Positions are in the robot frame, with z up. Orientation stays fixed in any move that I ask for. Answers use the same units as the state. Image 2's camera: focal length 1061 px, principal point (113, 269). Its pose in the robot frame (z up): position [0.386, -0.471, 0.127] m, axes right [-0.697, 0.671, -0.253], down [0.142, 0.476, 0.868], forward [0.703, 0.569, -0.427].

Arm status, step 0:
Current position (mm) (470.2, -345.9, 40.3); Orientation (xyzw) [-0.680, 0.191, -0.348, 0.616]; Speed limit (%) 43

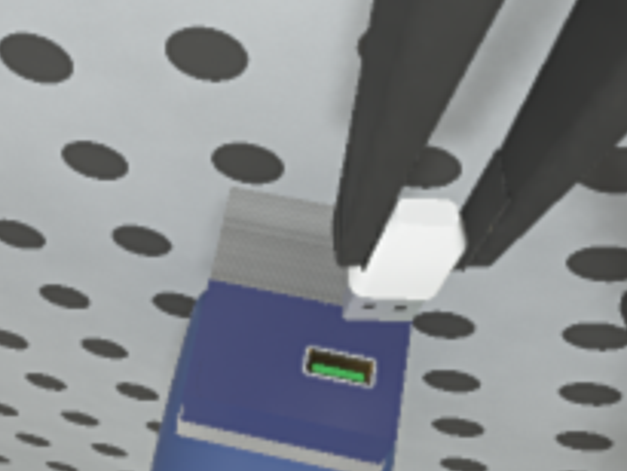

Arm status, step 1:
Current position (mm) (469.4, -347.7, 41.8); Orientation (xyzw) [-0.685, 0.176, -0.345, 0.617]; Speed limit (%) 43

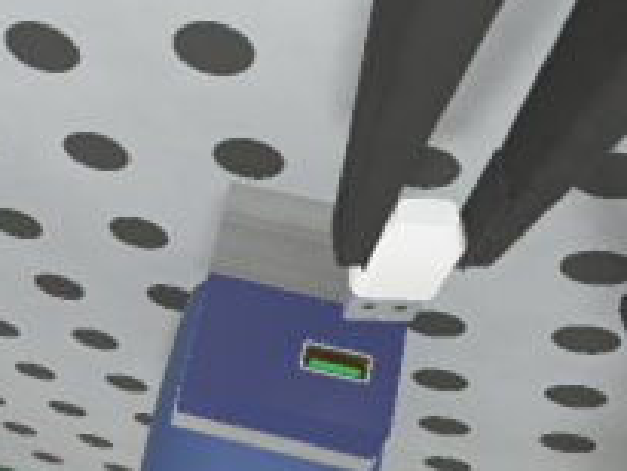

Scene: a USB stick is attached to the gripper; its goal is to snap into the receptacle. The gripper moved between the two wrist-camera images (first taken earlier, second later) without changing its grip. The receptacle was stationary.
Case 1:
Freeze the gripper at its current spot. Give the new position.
(469.4, -347.7, 41.8)
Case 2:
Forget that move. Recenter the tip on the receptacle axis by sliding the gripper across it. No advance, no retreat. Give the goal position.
(471.5, -349.7, 44.4)
